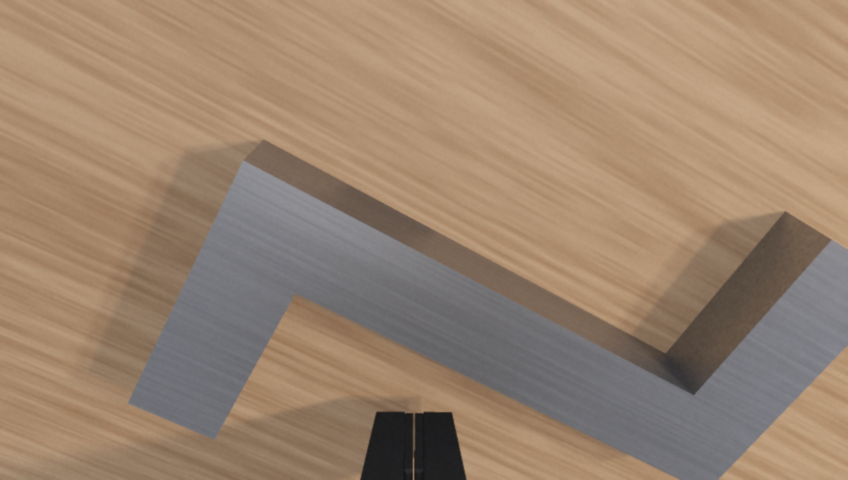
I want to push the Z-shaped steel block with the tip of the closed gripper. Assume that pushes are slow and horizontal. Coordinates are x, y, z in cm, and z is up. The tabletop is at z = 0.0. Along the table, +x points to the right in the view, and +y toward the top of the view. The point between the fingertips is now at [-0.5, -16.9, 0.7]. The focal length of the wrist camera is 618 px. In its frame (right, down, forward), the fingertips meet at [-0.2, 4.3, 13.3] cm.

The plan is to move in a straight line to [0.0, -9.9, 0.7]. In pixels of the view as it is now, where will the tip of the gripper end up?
[439, 114]

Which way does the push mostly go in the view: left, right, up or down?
up

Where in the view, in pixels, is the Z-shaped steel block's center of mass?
[497, 326]

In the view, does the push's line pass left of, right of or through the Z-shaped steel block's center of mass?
Left of it

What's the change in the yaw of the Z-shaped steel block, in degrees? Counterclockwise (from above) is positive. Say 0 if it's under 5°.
-34

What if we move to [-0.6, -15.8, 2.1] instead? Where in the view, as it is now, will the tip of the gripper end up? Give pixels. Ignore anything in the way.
[409, 449]
